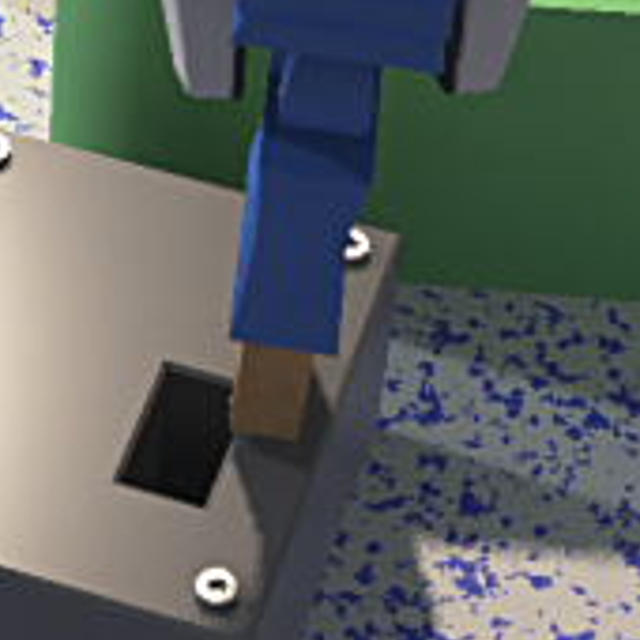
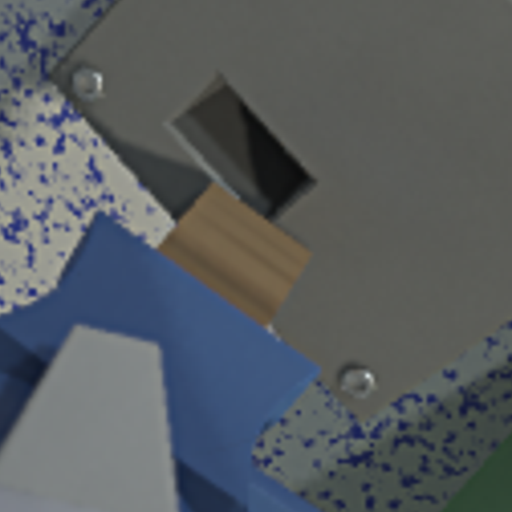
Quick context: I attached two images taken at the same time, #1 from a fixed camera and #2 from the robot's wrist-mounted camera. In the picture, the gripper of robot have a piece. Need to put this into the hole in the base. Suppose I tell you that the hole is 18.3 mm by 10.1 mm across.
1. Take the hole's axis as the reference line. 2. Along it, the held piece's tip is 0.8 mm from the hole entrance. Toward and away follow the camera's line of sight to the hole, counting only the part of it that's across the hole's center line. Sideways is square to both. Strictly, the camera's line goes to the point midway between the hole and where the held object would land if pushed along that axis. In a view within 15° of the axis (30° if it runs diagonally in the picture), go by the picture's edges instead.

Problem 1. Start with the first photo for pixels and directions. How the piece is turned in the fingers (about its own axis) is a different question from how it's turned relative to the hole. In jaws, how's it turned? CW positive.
+15°

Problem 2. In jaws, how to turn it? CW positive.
-15°
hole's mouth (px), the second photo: [238, 152]

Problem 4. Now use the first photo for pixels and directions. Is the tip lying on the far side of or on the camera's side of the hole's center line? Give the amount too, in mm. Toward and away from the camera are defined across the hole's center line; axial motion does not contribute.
far side, 7.6 mm

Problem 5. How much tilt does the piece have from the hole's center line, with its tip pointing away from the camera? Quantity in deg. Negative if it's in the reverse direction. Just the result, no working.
-4
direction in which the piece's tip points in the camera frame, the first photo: [-0.07, 0.77, 0.63]

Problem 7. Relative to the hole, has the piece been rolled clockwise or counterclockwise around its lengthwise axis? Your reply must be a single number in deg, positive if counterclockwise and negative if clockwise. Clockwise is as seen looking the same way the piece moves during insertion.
+12
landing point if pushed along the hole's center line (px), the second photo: [252, 234]
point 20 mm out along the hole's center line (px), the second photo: [173, 207]

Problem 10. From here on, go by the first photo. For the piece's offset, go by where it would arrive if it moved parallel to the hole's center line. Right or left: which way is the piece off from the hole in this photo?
It's off to the right.

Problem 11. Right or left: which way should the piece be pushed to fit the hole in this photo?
It should be pushed to the left.
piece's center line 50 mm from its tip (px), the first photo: [328, 57]
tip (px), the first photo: [267, 387]
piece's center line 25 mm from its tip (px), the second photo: [176, 335]
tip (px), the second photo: [249, 236]
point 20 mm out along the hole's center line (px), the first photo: [196, 315]

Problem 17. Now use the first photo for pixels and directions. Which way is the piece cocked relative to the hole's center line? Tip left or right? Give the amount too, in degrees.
left, 3 degrees

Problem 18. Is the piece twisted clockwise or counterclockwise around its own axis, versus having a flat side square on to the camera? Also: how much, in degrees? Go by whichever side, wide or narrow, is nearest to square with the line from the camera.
counterclockwise, 3 degrees
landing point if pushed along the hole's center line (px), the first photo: [267, 392]
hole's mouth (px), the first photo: [185, 433]
